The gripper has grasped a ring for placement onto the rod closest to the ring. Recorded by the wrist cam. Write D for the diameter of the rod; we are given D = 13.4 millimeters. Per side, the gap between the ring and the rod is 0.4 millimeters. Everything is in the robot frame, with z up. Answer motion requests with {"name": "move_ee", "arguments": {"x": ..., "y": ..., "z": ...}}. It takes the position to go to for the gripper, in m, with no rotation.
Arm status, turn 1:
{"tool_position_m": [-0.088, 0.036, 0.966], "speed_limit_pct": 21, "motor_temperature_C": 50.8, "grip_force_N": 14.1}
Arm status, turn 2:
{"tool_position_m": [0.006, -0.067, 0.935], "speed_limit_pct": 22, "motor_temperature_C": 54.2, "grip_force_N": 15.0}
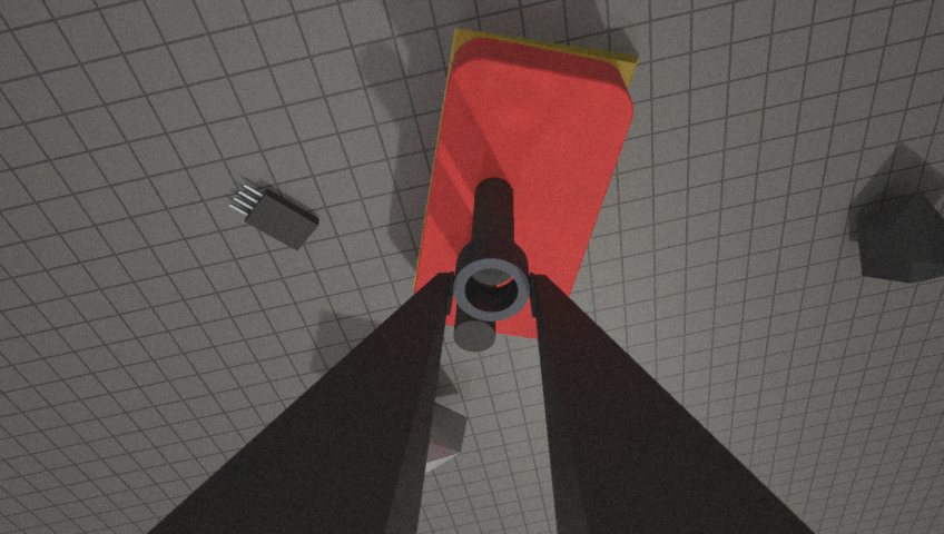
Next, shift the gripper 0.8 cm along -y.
{"name": "move_ee", "arguments": {"x": 0.006, "y": -0.075, "z": 0.935}}
